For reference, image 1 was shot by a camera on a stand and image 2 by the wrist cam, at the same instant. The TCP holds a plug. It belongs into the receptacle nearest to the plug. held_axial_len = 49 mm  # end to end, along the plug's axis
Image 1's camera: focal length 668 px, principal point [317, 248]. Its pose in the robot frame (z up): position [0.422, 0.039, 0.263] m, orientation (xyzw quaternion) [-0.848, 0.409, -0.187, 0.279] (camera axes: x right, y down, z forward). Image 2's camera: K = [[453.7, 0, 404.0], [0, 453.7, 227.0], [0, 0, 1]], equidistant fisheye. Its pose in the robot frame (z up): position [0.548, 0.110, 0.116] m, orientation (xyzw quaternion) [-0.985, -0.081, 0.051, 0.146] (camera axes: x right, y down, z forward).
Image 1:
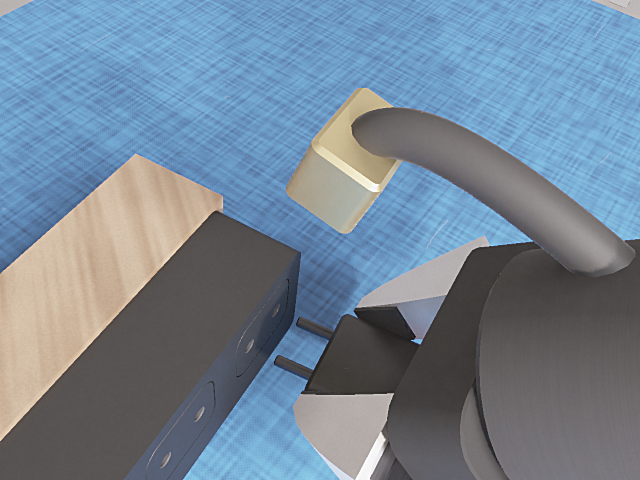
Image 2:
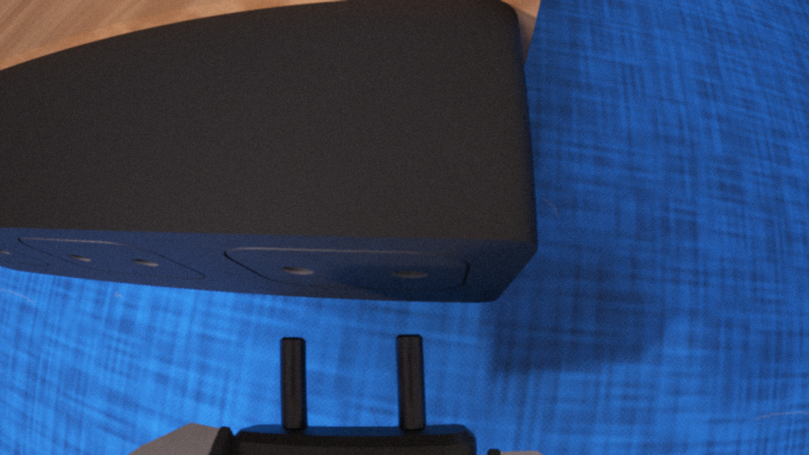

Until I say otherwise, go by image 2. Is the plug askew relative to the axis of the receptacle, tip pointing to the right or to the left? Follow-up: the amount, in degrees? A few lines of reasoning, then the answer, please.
Tip at [349, 336]
10 mm back along its center line: [351, 399]
If it were straight, that would be at [346, 398]
The difference has a component of 4.9 px to the right
At about 6.34 px/mm, that's 4.9 / 6.34 = 0.8 mm
Its tail end leans asin(0.8 / 10) = 5° that way, so its tip points to the left
So: 5° left

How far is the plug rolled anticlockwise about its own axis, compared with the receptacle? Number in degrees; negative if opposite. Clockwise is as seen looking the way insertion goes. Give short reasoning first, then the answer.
Across its tip, its midline runs from [280, 337] to [422, 334]
Matched to the receptacle, that would run from [280, 337] to [422, 334]
So it's rolled about 0°
So: 0

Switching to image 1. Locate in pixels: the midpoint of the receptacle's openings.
[263, 327]

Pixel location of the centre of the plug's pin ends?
[287, 339]

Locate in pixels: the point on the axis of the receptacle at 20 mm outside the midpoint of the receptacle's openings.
[308, 352]

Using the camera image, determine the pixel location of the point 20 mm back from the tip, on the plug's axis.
[335, 361]

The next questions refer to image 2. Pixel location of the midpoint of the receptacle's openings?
[351, 272]

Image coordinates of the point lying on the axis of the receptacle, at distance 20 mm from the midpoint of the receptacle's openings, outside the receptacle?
[344, 395]

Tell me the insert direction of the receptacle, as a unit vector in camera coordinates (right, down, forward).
[0.04, -0.96, 0.29]

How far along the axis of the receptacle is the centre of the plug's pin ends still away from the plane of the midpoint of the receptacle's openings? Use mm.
10.5 mm

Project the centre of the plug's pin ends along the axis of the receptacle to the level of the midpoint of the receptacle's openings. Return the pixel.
[353, 273]

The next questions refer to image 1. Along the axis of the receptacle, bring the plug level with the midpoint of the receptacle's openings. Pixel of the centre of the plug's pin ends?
[263, 327]

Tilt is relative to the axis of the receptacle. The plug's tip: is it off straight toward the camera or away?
Toward, by 2°.

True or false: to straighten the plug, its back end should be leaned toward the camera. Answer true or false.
true

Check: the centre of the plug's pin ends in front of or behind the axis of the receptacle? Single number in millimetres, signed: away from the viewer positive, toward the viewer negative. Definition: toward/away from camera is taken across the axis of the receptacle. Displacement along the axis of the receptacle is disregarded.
0.2
